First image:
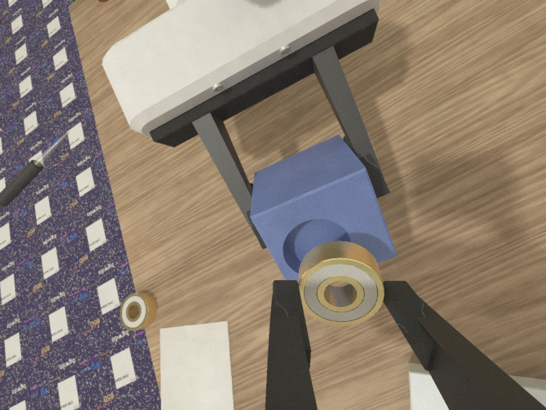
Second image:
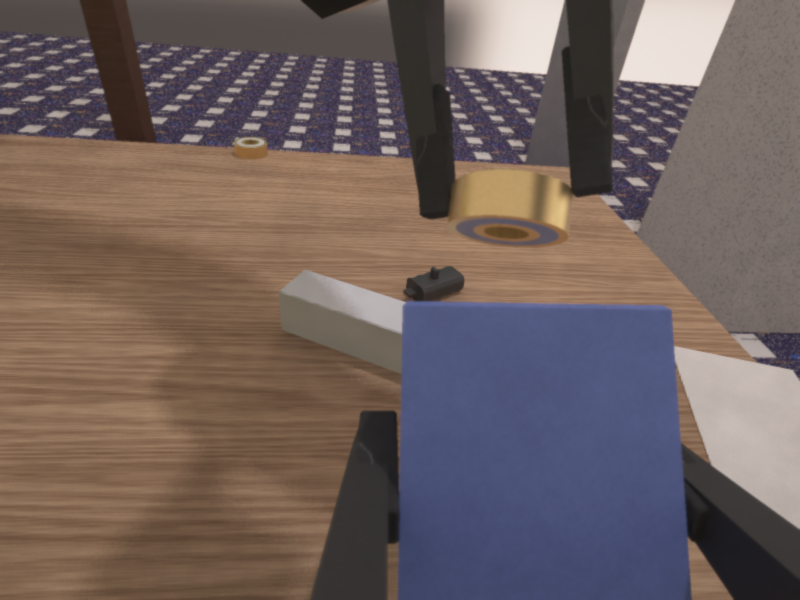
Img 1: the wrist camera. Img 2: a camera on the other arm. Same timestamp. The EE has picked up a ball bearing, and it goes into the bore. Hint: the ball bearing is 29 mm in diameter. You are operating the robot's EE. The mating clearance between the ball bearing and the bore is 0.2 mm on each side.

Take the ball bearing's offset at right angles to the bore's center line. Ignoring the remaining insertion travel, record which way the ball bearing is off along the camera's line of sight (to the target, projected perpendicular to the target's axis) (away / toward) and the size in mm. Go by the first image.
Toward, 1.2 mm

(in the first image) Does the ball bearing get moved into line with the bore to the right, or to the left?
left

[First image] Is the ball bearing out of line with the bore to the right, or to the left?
right

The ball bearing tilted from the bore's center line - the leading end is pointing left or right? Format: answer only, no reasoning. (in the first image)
right

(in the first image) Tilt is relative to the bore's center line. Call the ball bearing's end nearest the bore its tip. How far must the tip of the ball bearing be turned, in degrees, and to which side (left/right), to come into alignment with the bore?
7.7 degrees, left

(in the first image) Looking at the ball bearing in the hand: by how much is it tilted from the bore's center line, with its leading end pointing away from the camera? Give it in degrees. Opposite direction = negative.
2.4

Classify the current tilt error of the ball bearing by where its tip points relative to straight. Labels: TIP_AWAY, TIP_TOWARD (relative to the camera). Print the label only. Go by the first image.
TIP_AWAY
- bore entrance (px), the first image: (317, 249)
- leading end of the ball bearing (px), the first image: (338, 274)
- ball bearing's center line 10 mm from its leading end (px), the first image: (340, 293)
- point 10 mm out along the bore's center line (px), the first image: (320, 263)
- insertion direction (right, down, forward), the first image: [-0.01, -0.43, 0.90]
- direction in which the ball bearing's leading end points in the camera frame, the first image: [0.13, -0.43, 0.89]
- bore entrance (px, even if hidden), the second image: (530, 318)
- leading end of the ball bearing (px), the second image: (506, 233)
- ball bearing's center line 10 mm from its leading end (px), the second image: (511, 193)
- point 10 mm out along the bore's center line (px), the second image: (529, 277)
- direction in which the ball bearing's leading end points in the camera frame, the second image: [-0.14, 0.99, -0.09]
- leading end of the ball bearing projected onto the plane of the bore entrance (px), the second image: (507, 318)
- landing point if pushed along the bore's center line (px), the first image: (328, 243)
